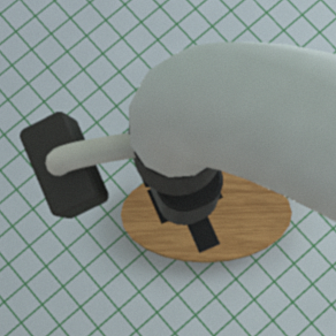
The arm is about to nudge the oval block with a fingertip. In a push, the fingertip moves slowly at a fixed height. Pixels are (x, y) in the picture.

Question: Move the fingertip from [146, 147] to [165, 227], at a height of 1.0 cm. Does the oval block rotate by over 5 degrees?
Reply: Yes

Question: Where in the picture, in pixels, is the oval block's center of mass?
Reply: [205, 215]

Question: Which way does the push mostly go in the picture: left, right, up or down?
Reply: down
